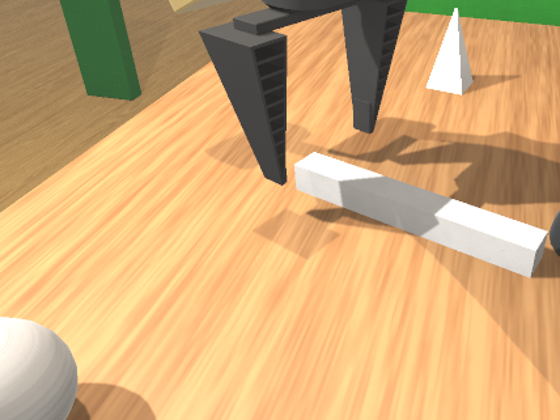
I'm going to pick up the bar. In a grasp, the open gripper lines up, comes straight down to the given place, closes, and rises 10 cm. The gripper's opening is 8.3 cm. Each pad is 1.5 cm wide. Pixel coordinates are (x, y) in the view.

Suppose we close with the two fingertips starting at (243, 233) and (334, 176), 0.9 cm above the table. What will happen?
A finger hits the bar on the way in.
